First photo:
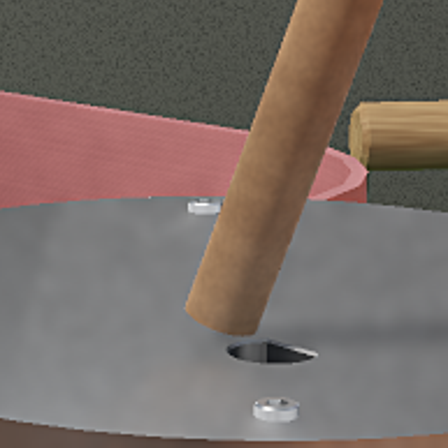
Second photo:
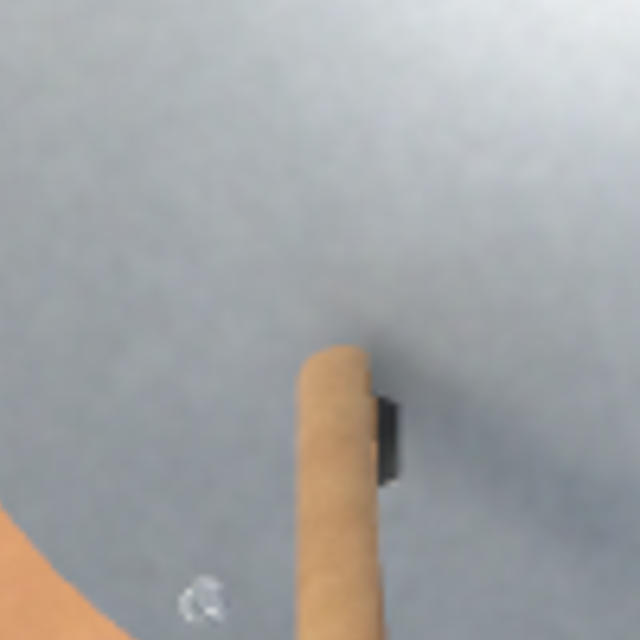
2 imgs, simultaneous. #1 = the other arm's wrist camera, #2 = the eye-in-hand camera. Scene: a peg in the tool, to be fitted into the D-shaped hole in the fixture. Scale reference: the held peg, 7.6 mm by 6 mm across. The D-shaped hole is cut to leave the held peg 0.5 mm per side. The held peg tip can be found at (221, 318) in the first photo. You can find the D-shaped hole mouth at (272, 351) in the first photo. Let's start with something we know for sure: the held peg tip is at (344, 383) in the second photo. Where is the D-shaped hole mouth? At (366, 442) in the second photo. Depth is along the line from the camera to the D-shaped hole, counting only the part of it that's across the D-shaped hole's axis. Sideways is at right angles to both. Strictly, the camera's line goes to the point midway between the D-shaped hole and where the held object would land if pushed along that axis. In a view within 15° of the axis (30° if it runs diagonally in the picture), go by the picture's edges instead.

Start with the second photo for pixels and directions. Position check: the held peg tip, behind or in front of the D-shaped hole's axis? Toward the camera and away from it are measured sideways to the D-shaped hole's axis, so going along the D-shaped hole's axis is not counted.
In front
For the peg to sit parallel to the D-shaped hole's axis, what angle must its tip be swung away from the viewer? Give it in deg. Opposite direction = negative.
12
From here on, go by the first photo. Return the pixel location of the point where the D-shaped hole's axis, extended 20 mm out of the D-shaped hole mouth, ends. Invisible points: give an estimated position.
(279, 152)
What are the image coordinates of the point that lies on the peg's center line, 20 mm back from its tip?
(289, 137)
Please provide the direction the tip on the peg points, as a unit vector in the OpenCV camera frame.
[-0.29, 0.85, 0.43]
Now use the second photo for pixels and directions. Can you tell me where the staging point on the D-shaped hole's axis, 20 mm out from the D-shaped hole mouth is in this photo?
(329, 537)
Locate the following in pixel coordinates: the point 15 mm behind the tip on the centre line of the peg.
(348, 497)
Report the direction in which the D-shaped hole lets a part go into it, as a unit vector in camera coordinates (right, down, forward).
[-0.03, -0.43, 0.90]
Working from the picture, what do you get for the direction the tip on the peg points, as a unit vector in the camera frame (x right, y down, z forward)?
[-0.17, -0.67, 0.73]
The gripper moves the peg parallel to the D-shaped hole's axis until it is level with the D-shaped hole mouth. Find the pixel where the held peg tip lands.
(348, 374)
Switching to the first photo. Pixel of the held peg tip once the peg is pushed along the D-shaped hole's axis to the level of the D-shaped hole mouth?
(220, 340)
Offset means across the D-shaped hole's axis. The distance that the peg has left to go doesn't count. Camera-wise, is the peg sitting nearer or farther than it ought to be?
farther
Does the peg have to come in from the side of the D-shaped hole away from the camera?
Yes
